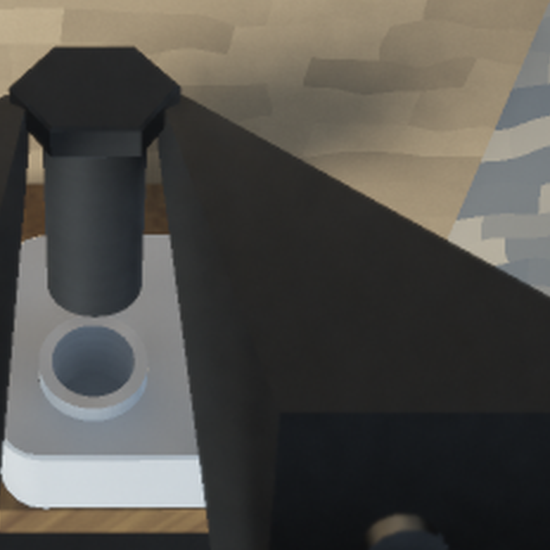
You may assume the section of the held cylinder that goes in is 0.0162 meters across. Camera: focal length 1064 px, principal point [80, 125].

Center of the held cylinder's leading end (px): [94, 282]
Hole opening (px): [93, 360]
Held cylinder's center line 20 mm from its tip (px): [94, 192]
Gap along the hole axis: 38 mm
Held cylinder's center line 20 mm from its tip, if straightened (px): [95, 205]
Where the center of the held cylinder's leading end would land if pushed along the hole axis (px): [94, 401]
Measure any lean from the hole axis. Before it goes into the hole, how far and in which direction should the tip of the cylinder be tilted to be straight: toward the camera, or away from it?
8° away from the camera
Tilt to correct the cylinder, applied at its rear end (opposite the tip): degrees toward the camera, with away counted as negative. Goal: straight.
8°
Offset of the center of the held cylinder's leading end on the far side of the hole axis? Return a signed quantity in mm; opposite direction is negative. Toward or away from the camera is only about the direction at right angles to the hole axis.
-9
